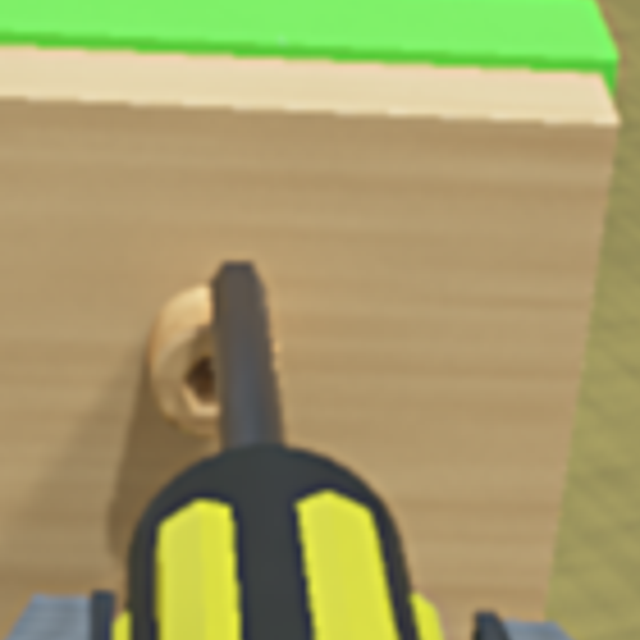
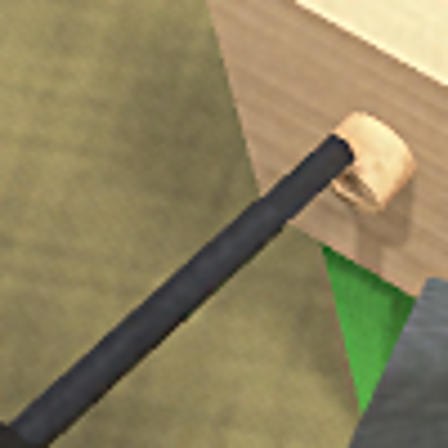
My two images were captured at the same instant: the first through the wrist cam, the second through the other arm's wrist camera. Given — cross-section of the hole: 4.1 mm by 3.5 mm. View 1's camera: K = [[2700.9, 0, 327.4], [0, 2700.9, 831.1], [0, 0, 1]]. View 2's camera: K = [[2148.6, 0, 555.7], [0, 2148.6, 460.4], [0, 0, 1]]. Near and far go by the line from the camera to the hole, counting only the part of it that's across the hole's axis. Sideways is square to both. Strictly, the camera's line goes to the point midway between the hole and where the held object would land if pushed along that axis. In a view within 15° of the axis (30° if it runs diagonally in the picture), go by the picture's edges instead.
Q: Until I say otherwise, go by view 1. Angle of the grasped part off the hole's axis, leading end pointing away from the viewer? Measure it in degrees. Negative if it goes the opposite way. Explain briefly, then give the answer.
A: If it were straight, the grasped part would be seen about 26° from end-on
It's seen about 18° from end-on
Its back end leans 26 - 18 = 8° toward the viewer, so its leading end points away from the viewer
Answer: 8
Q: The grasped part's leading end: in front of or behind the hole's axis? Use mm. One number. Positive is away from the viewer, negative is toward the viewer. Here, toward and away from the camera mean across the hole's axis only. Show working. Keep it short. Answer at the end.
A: View 1: leading end at (236, 284), hole at (215, 384)
View 2: leading end at (342, 148), hole at (346, 185)
Let g be the gap along the axis, d the offset away from view 1's camera, and s the offset to the right in view 1
s ≈ 2.0 mm
In view 1 it looks -5.9 mm out along the axis: 0.47 g + 0.88 d - 0.01 s = -5.9
In view 2 it looks -2.3 mm out along the axis: 0.92 g + 0.31 d - 0.23 s = -2.3
Solving: g = 0.3 mm, d = -6.8 mm
Answer: -6.8
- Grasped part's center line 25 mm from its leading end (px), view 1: (251, 429)
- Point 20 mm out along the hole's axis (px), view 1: (233, 551)
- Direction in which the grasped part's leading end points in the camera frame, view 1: [-0.06, -0.49, 0.87]
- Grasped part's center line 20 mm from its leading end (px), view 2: (191, 285)
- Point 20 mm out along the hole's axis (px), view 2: (211, 341)
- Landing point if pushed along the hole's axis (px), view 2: (344, 145)
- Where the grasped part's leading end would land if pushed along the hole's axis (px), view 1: (236, 281)
